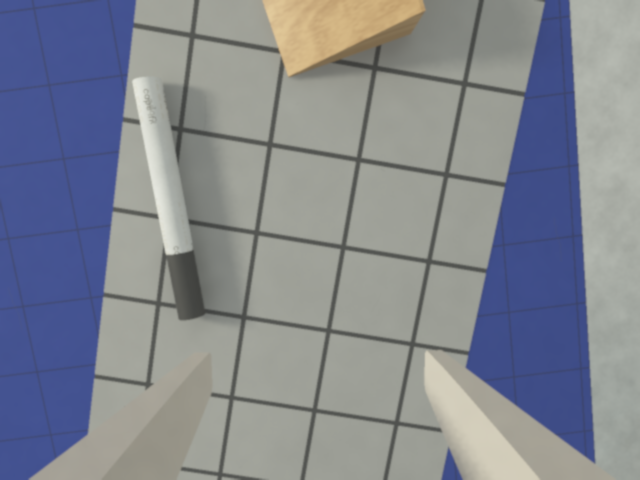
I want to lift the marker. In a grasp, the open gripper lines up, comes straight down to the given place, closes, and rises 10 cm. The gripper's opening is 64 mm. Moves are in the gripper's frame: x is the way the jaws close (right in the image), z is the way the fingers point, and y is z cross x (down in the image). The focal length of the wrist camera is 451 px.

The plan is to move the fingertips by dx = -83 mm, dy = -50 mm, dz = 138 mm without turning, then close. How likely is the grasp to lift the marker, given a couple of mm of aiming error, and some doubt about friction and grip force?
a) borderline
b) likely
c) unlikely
b

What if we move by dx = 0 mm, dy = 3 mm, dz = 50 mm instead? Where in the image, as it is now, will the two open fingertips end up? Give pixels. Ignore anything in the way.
[240, 327] and [396, 325]

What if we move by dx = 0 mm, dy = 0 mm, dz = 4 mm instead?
[215, 364] and [421, 362]

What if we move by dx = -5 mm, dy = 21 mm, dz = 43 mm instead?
[225, 377] and [384, 375]

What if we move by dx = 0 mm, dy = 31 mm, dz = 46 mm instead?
[240, 396] and [396, 394]
